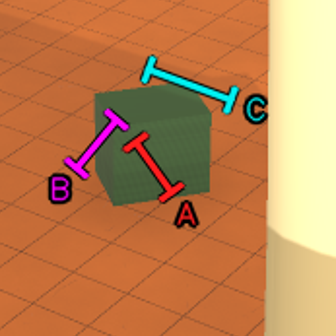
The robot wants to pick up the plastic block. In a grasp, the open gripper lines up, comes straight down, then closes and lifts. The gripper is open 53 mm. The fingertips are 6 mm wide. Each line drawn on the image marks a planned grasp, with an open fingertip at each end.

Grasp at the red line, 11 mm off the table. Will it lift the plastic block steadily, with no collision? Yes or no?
Yes
